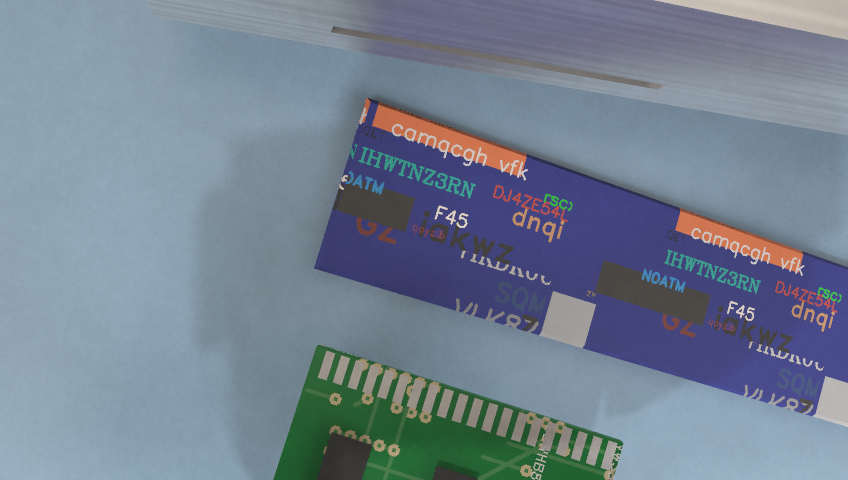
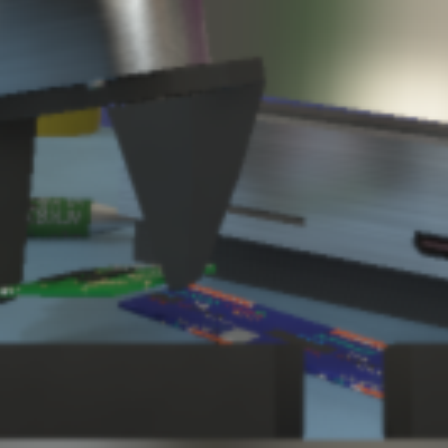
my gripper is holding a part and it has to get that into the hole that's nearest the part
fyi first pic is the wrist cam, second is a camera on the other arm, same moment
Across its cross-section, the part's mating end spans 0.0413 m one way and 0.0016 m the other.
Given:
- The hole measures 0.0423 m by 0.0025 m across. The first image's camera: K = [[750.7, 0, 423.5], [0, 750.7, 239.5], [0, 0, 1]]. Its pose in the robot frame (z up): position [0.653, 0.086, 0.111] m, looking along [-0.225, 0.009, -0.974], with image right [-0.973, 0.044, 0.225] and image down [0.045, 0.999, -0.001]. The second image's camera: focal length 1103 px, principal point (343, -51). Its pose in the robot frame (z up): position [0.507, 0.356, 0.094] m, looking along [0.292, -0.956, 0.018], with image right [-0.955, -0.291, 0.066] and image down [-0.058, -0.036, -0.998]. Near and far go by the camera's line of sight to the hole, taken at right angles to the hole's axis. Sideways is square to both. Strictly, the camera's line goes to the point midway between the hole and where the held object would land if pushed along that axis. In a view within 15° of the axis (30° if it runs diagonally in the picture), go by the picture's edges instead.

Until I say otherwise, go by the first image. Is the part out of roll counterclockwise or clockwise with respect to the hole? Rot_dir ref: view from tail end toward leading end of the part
counterclockwise
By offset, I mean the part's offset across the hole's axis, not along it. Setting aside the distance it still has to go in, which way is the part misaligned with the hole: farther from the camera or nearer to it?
Farther
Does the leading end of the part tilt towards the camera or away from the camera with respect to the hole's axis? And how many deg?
4 degrees away
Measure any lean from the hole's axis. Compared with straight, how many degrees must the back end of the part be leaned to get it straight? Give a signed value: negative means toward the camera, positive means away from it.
+4°
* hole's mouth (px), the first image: (505, 59)
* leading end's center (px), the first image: (469, 392)
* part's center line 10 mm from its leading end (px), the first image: (446, 467)
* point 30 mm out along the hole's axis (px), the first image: (479, 306)
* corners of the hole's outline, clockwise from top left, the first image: (333, 26), (667, 85), (656, 89), (330, 32)
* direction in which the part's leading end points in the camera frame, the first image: [0.30, -0.95, 0.07]
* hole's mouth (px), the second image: (238, 210)
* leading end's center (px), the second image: (155, 268)
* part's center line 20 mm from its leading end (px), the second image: (91, 283)
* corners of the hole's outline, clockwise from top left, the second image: (176, 194), (305, 217), (304, 227), (175, 203)
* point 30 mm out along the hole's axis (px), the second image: (177, 230)
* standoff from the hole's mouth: 41.6 mm
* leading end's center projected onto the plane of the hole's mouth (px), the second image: (243, 236)
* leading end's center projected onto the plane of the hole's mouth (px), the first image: (503, 75)
